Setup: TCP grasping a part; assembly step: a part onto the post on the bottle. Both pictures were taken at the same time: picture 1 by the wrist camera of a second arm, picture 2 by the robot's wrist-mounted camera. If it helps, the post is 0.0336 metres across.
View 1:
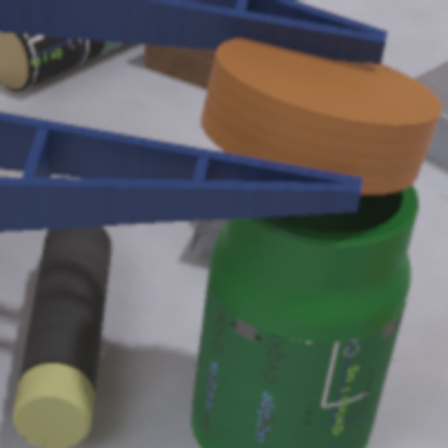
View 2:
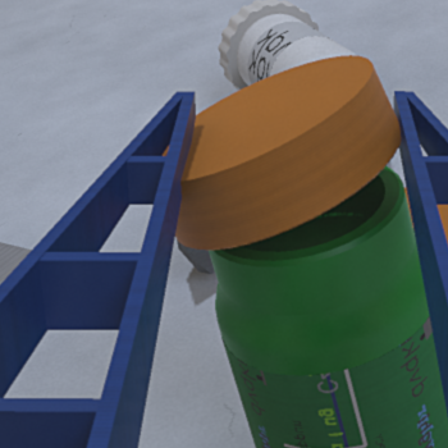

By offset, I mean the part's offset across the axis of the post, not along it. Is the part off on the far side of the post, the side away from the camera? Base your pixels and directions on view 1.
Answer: Yes

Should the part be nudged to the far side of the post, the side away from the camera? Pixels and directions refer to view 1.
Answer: No

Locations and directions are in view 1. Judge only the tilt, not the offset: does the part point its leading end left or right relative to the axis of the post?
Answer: left

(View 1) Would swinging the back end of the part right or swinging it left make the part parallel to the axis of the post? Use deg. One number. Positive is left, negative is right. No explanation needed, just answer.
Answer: 6

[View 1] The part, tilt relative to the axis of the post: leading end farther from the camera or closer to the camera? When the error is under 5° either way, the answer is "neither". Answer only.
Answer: closer

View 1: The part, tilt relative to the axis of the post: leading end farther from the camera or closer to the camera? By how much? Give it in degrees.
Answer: 12° closer

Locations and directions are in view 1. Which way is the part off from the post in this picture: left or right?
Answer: left

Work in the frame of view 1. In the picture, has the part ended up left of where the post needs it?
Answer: Yes

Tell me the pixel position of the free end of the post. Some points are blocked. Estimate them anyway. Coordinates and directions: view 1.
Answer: (325, 188)

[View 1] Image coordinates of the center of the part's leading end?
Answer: (309, 146)

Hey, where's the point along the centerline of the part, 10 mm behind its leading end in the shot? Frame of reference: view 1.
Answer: (326, 88)

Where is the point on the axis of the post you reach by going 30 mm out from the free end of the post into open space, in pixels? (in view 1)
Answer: (358, 21)

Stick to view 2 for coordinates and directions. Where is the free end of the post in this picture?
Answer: (302, 203)

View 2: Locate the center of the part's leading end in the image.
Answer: (287, 179)

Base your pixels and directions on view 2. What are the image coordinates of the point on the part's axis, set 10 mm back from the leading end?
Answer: (260, 124)

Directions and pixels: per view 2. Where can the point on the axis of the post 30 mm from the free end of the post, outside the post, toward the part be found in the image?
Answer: (258, 35)

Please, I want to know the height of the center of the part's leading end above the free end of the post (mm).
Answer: 7.0

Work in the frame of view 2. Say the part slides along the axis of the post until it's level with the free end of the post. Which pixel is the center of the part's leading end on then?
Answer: (297, 217)

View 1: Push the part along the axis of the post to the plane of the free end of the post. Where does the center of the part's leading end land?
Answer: (302, 182)
